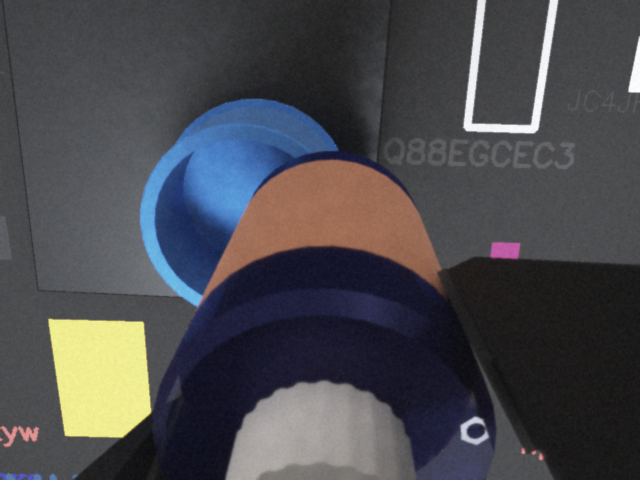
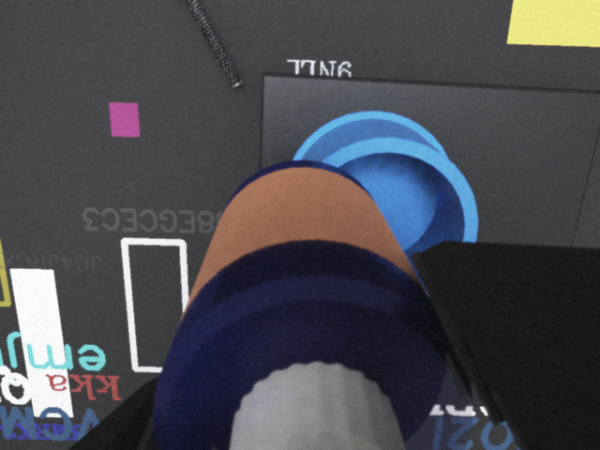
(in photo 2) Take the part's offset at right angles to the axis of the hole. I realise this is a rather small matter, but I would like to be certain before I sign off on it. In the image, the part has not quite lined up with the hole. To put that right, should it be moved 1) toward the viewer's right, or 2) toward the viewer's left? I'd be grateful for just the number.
1
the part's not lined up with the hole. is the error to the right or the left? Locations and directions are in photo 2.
to the left
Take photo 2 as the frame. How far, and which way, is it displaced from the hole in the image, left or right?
19.8 mm left
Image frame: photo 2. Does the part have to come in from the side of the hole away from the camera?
No
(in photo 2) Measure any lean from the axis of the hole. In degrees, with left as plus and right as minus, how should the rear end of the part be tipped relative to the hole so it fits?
+2°
